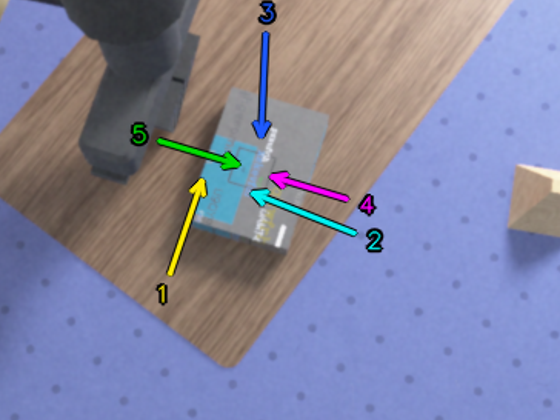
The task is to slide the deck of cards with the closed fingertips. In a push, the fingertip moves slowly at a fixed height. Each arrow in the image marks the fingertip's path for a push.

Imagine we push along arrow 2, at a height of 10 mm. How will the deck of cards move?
It slides, and turns clockwise by about 20° (seen from above).
